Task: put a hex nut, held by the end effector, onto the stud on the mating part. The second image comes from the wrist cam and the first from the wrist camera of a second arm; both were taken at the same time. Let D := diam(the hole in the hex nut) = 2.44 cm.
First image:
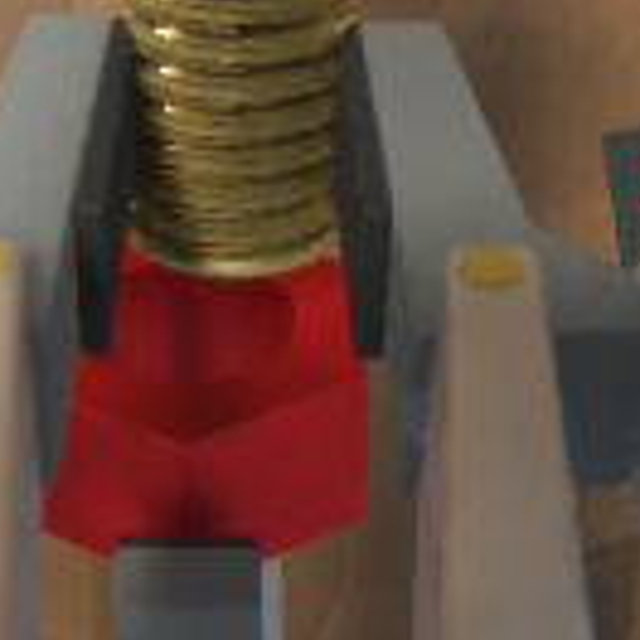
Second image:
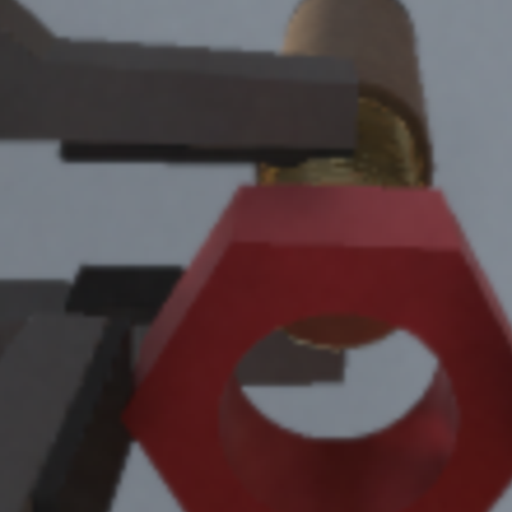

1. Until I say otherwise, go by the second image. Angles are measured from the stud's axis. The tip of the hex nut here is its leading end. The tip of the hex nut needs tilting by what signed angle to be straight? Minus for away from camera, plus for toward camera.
+2°

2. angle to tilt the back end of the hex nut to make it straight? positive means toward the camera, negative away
-2°

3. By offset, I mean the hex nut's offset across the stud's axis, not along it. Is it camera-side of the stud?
No.

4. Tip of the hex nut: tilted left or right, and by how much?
Left by 2°

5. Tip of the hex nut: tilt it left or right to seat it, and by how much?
Right by 2°
